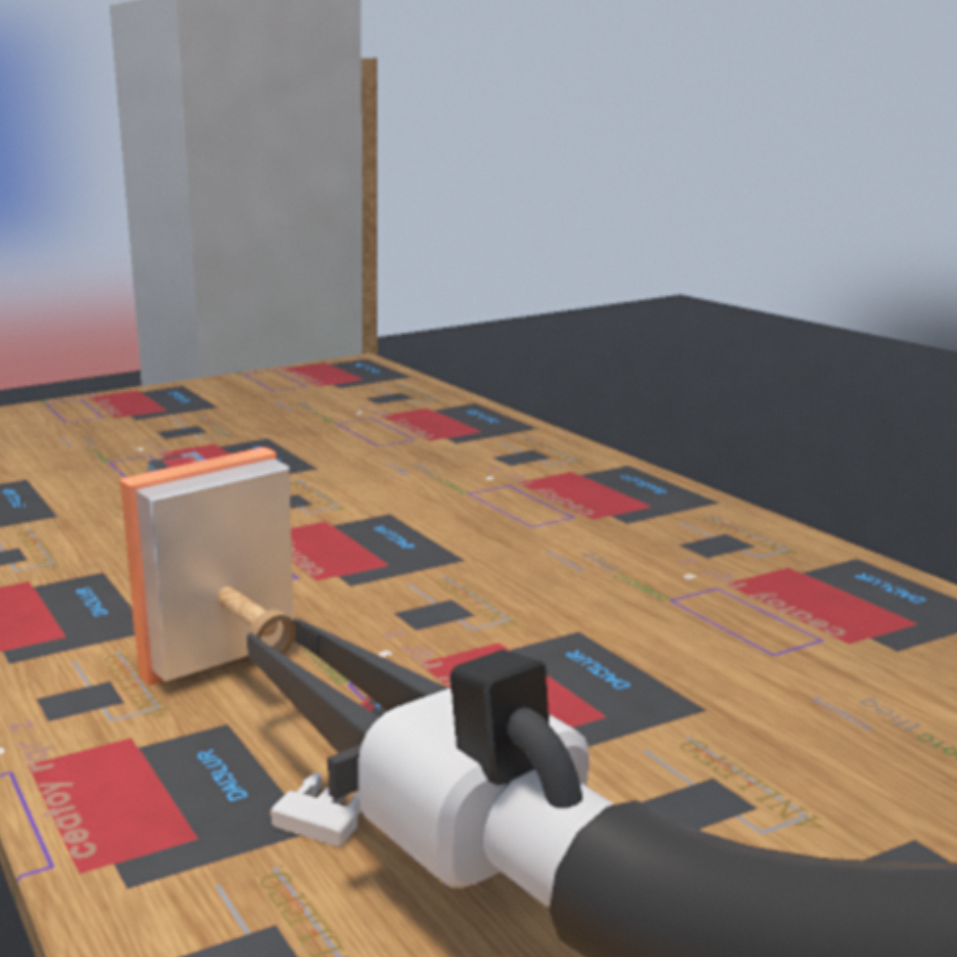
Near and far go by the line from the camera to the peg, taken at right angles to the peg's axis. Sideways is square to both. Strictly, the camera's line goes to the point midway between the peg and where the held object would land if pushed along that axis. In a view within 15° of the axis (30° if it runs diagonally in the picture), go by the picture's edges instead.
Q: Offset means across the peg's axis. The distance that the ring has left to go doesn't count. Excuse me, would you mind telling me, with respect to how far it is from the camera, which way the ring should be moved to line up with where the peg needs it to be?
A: Farther from the camera

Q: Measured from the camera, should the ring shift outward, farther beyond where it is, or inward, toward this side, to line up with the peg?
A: Outward
